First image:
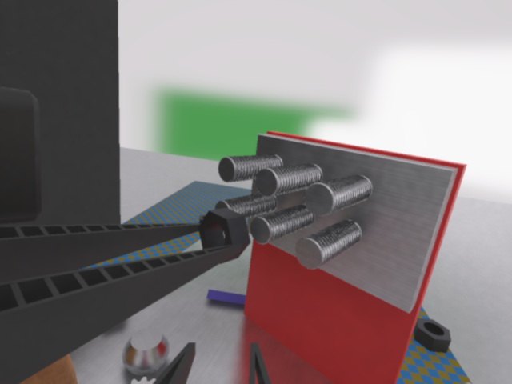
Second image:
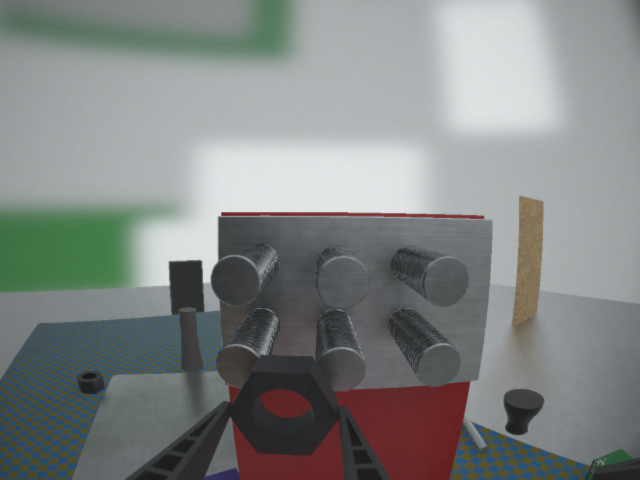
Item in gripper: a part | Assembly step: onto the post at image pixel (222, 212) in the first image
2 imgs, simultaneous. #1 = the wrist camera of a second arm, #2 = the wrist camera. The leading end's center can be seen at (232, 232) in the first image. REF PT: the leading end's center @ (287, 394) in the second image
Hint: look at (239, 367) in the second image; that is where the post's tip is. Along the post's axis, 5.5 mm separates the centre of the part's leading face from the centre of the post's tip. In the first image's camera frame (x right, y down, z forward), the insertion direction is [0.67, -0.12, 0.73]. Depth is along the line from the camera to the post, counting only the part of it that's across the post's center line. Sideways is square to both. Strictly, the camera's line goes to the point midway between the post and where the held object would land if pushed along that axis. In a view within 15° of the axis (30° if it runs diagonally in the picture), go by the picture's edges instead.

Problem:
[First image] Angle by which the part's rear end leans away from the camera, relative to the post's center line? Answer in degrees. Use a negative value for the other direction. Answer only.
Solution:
-1.7
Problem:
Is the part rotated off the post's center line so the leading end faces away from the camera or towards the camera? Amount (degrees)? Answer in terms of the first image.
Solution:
Away, 1.7°
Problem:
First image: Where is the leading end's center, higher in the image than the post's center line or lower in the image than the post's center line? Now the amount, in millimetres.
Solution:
Lower, 16.2 mm
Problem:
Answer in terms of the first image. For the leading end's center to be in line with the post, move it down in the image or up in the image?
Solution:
Up
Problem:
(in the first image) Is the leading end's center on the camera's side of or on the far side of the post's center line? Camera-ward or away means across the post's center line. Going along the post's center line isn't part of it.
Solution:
Camera's side
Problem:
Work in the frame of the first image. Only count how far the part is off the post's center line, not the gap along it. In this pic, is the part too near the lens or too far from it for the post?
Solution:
Too near
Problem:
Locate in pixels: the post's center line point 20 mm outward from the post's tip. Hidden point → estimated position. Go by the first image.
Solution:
(201, 217)
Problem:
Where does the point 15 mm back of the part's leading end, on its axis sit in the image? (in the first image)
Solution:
(216, 236)
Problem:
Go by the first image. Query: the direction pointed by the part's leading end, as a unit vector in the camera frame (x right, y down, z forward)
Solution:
[0.66, -0.07, 0.75]
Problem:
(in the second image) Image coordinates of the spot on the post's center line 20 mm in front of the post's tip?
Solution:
(225, 391)
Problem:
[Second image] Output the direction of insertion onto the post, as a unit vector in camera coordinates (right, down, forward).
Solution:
[0.00, -0.05, 1.00]
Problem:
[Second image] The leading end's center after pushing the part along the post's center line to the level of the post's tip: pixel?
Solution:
(288, 388)
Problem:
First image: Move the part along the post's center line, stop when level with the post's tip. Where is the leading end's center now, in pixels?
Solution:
(238, 230)
